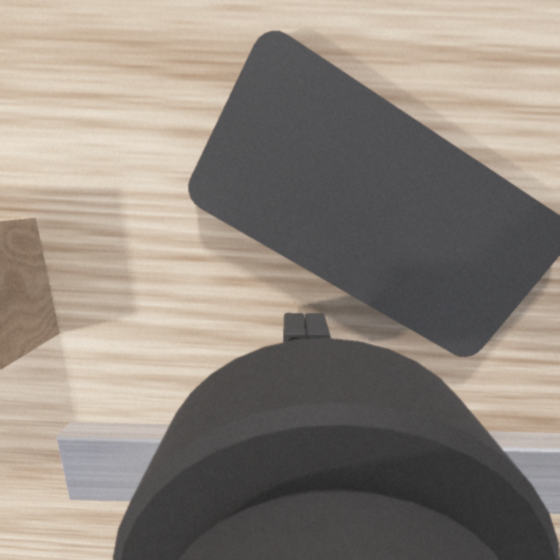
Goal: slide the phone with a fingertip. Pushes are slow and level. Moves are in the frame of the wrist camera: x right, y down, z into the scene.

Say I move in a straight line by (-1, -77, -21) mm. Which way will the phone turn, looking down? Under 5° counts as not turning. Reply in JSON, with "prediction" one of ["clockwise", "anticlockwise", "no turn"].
{"prediction": "clockwise"}
